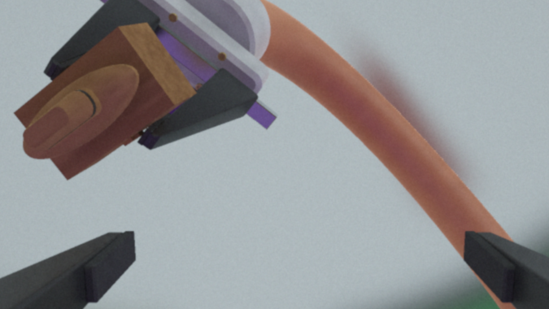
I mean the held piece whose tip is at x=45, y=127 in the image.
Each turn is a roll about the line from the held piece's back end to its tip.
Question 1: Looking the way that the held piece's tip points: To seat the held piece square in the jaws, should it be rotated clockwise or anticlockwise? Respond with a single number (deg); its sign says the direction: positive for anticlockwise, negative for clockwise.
-17

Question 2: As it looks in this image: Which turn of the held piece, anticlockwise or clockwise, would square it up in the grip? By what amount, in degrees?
anticlockwise, 17 degrees
